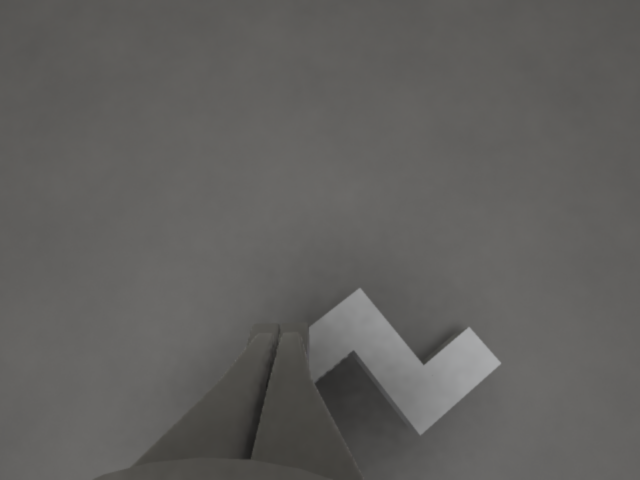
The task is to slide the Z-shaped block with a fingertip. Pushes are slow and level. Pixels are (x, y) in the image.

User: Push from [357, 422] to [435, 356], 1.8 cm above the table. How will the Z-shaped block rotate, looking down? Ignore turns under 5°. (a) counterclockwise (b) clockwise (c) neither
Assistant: a
